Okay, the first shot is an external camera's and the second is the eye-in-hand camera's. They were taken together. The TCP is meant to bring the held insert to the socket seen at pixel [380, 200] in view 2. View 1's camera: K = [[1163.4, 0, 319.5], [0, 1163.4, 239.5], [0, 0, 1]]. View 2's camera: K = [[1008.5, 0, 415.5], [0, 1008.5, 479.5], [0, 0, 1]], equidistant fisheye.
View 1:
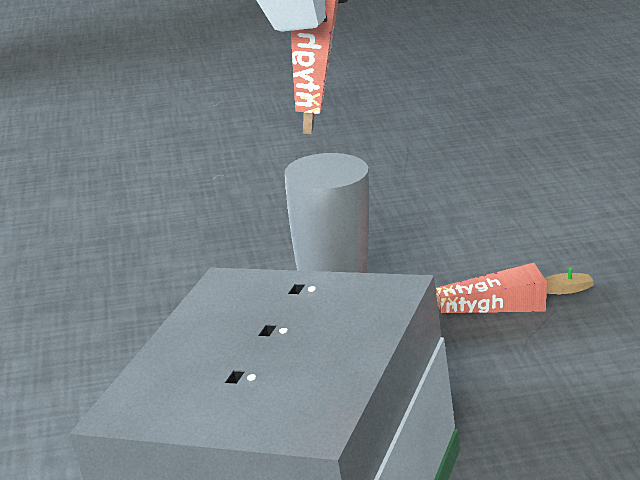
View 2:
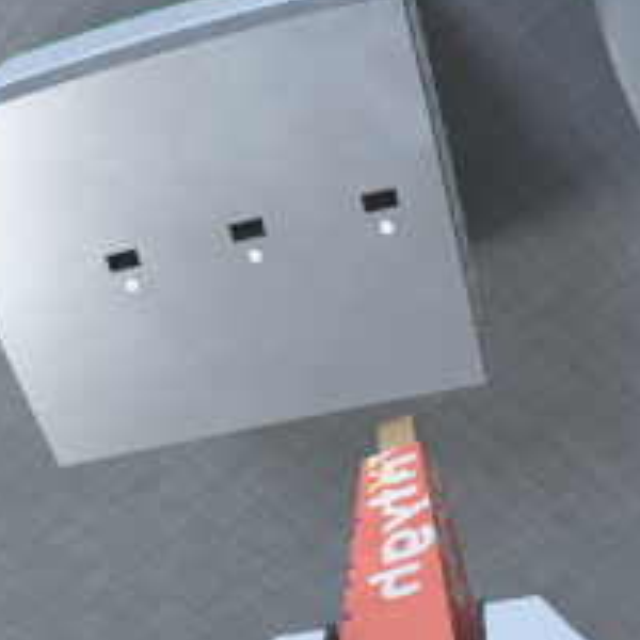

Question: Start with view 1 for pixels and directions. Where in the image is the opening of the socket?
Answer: (296, 288)
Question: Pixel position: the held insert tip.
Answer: (308, 130)
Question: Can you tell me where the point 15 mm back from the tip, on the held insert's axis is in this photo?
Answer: (311, 74)
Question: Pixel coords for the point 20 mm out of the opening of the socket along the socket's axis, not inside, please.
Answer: (284, 222)
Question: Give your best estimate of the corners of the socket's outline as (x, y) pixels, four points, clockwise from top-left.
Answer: (295, 284), (304, 284), (298, 293), (288, 293)
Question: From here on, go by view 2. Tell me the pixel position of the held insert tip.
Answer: (399, 425)
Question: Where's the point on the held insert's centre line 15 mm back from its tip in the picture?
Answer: (406, 525)
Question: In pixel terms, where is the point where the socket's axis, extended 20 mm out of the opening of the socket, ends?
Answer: (377, 254)
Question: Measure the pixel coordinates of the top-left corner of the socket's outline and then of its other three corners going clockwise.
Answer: (361, 195), (394, 189), (398, 205), (366, 212)
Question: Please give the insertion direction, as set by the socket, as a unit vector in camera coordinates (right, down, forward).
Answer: [-0.01, -0.60, 0.80]
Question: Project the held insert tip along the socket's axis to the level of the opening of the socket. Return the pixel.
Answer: (399, 262)
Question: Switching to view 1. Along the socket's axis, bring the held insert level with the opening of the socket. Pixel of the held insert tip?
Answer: (335, 289)
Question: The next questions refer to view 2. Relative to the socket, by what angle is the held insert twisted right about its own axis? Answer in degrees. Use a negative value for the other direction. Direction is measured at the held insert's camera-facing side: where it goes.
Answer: -12.7
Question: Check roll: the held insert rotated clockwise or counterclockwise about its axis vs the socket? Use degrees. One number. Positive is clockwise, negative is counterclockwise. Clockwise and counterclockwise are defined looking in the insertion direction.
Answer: -12.7
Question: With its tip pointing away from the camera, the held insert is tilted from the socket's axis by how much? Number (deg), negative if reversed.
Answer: -11.9
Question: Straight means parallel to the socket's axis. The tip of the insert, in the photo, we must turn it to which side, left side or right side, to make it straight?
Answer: right
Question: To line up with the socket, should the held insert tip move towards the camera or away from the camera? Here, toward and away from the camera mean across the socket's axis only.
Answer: towards
